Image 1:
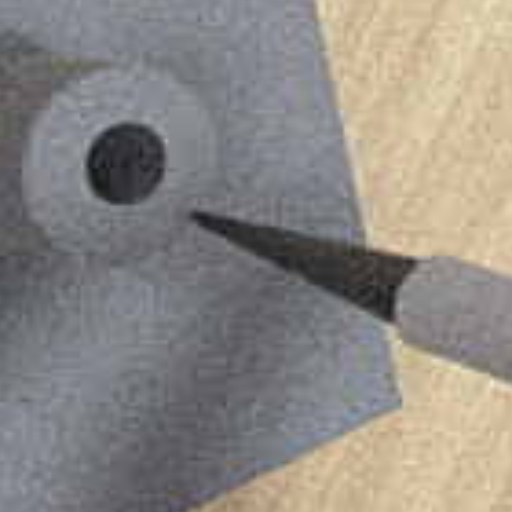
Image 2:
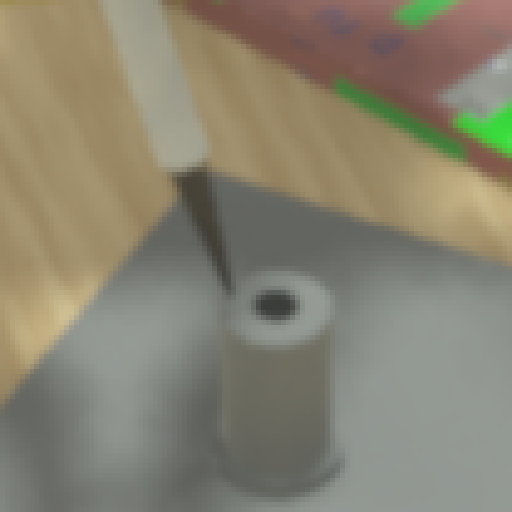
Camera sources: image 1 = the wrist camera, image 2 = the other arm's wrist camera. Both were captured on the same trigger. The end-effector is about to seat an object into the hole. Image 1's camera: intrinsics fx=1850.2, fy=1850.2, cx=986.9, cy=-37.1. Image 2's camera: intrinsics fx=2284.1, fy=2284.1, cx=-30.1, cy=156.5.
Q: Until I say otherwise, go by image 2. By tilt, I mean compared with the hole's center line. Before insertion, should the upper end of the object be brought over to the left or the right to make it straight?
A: right
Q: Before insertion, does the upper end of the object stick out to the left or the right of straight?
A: left
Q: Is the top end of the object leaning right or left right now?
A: Left
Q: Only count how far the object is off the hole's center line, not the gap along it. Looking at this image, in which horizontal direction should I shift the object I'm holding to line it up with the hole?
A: To the right.
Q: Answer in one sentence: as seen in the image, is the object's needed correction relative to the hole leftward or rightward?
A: Its needed correction is rightward.
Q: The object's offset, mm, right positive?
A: -6.2 mm
